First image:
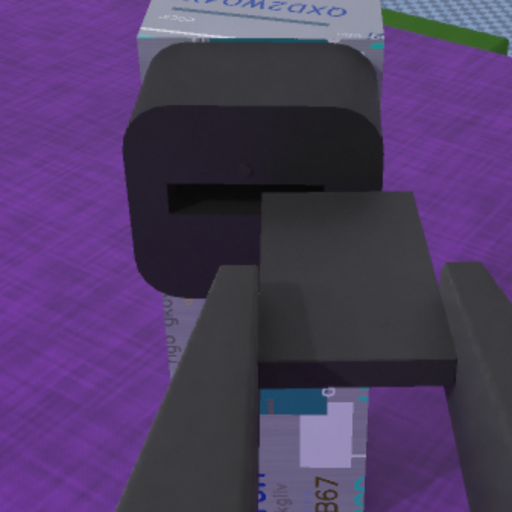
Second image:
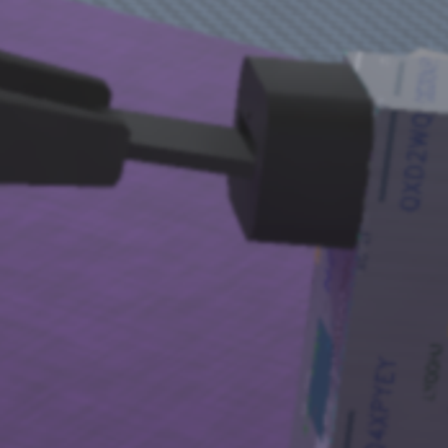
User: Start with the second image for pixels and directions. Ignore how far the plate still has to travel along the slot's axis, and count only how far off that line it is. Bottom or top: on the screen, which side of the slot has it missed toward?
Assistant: bottom
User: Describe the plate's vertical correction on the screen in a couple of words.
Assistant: Move it up
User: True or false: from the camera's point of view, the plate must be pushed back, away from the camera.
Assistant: True
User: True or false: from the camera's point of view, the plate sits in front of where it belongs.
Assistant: True
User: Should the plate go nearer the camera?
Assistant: No
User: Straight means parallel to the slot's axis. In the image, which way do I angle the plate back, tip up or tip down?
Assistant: Tip up
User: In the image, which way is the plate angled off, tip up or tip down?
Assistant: Tip down
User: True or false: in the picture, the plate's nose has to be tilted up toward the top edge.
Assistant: True
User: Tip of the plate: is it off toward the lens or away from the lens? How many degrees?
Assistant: Away from the lens, 4°
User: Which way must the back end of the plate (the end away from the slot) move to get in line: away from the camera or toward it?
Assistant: Away from the camera
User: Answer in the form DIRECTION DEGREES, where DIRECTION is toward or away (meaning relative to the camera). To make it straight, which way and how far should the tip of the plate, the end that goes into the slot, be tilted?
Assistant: toward 4
